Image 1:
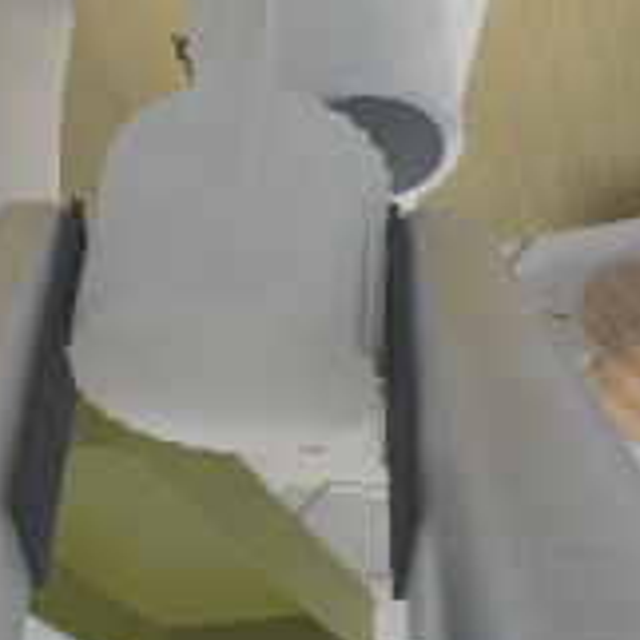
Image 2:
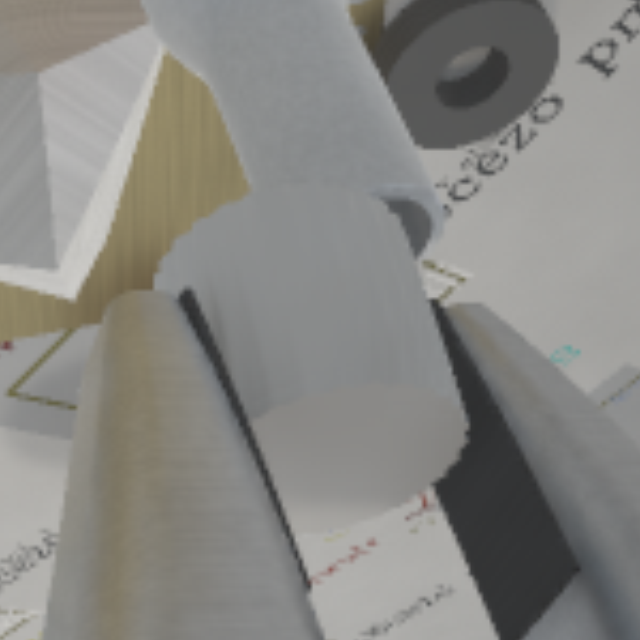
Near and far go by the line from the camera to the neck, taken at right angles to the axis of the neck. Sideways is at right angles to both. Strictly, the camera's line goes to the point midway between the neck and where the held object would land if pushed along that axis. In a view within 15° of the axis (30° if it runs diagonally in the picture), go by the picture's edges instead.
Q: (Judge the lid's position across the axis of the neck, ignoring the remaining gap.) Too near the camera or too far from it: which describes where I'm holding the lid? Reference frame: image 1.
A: Too far from it.
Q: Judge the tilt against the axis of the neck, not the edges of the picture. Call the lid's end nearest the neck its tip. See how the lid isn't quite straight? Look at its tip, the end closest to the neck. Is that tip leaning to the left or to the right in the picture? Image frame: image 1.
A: Right
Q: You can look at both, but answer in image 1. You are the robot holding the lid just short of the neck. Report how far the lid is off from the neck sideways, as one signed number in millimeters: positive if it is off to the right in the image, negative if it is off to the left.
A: -7.7 mm
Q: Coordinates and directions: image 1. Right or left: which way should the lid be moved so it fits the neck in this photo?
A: right
